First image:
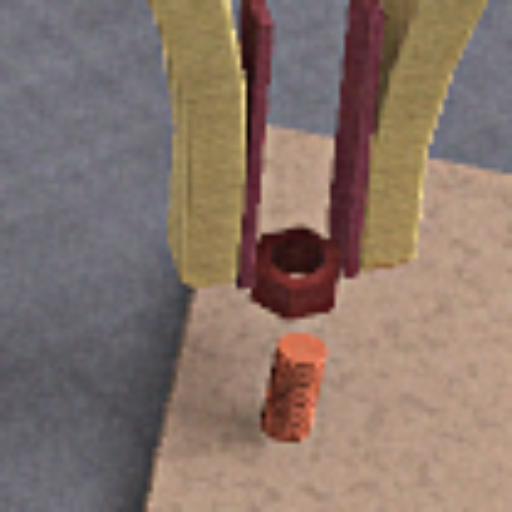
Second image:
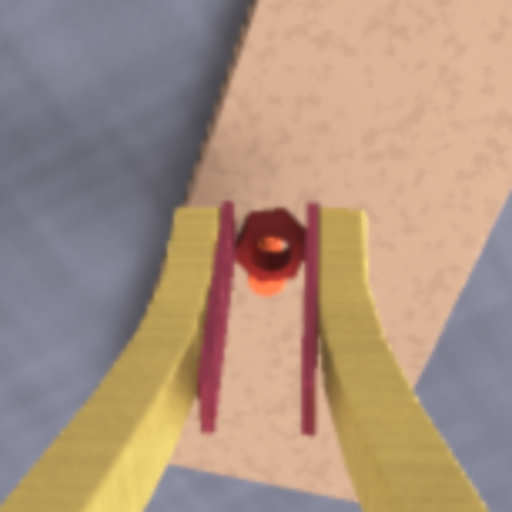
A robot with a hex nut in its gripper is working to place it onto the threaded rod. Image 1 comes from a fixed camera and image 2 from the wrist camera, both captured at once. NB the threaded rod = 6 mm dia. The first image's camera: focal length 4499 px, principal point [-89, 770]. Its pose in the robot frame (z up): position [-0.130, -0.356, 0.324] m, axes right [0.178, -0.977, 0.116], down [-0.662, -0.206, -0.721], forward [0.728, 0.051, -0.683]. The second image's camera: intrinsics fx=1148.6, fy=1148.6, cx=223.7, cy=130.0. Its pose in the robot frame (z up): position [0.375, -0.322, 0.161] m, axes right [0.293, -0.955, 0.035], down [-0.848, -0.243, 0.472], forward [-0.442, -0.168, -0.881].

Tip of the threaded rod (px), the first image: [302, 347]
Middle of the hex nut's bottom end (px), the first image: [294, 291]
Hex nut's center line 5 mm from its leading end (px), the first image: [297, 257]
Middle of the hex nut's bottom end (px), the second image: [272, 234]
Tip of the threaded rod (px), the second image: [267, 281]
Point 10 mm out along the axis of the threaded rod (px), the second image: [271, 321]
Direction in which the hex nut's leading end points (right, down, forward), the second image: [0.08, -0.52, 0.85]
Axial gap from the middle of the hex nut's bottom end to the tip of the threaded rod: 0.8 mm
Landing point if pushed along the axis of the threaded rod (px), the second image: [271, 231]
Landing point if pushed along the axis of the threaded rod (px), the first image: [292, 296]
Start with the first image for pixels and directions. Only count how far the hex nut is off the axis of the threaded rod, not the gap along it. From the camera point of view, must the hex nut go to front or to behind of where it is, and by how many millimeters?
To front, 8.9 mm
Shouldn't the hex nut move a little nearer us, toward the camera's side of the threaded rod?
Yes
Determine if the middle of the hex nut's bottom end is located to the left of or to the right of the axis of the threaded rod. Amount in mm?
Left, 2.3 mm
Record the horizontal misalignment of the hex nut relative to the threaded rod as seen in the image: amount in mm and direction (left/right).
2.3 mm left
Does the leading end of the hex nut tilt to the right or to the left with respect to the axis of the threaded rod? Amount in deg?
Right, 5.3°
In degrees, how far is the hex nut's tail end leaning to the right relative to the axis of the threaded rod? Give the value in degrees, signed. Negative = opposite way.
-5.3
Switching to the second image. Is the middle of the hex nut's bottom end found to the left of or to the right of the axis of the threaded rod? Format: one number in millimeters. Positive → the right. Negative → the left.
1.6
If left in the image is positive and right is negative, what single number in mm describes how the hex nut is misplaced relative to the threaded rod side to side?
-1.6 mm
